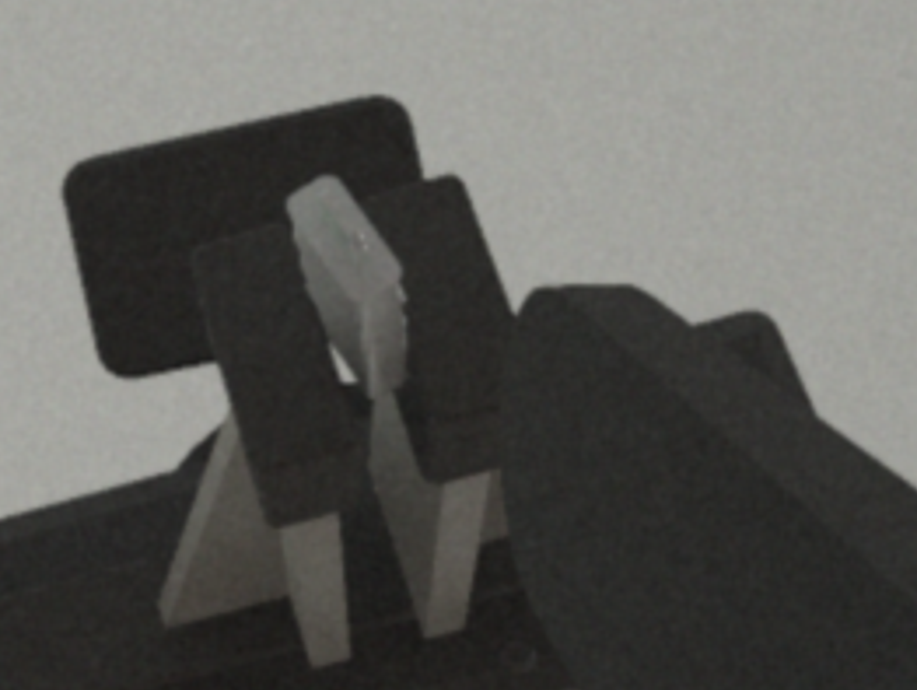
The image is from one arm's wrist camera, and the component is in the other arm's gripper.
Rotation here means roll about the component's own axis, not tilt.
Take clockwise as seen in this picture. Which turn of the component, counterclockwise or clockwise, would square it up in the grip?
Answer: Clockwise
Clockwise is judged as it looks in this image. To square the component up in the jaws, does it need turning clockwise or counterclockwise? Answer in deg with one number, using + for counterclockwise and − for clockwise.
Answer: -16
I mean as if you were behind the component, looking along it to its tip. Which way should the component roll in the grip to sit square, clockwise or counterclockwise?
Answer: Counterclockwise
